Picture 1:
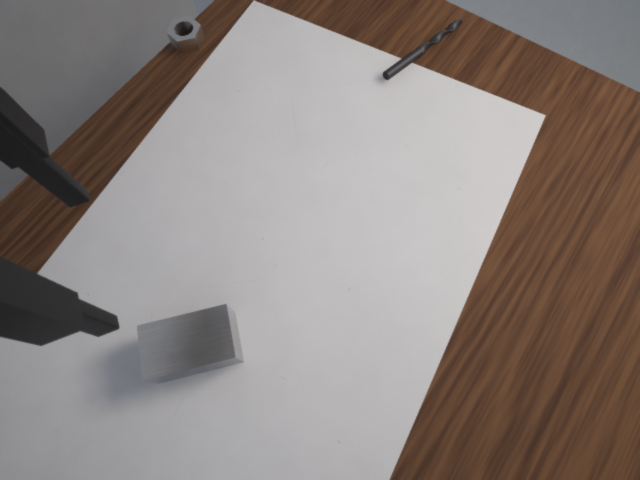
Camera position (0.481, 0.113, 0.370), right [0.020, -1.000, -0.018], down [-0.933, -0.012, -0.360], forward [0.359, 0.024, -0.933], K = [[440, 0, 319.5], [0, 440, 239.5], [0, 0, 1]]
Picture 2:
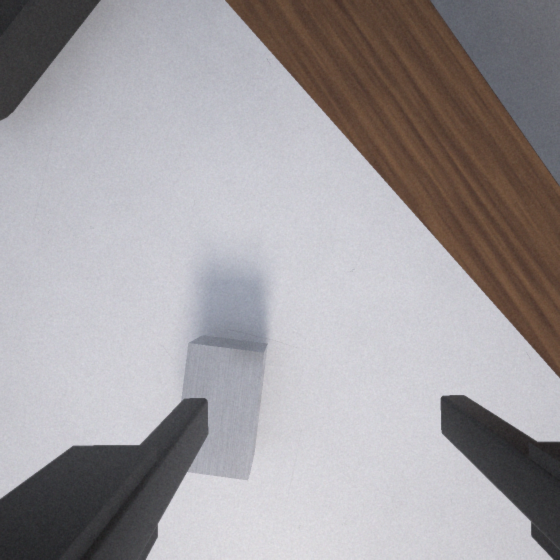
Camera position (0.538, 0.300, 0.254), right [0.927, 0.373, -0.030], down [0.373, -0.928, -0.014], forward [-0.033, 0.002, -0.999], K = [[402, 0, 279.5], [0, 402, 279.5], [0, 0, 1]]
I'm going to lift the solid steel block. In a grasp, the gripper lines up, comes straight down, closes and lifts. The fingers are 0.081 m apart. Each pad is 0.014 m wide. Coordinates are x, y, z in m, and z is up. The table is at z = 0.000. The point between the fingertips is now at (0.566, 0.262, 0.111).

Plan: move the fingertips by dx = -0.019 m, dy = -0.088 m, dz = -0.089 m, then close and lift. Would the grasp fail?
Yes

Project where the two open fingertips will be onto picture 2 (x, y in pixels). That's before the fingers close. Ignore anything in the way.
(153, 495) and (293, 494)

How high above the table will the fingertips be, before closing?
0.022 m
